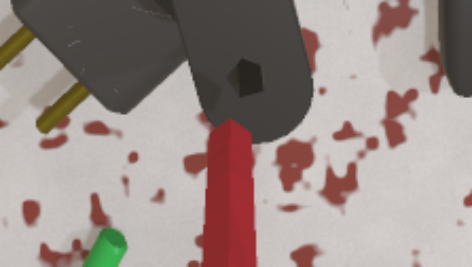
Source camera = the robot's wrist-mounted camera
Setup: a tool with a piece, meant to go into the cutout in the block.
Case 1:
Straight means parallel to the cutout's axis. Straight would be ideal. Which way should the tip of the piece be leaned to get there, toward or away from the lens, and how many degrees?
Toward the lens, 2.0°
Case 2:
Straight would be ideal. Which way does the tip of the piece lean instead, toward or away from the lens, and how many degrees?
Away from the lens, 2.0°
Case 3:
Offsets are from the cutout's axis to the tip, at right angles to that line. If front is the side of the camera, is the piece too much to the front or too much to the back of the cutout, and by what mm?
Too much to the back, 4 mm.
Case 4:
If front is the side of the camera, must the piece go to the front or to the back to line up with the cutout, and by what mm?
To the front, 4 mm.
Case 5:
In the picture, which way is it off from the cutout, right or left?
left
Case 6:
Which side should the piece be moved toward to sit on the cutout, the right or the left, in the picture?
right
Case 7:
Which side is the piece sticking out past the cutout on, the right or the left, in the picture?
left
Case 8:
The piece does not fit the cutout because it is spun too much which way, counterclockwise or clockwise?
clockwise
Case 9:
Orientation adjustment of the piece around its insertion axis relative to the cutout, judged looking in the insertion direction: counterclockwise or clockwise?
counterclockwise
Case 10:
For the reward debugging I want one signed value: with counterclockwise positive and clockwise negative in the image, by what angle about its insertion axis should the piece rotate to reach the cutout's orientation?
15.2°
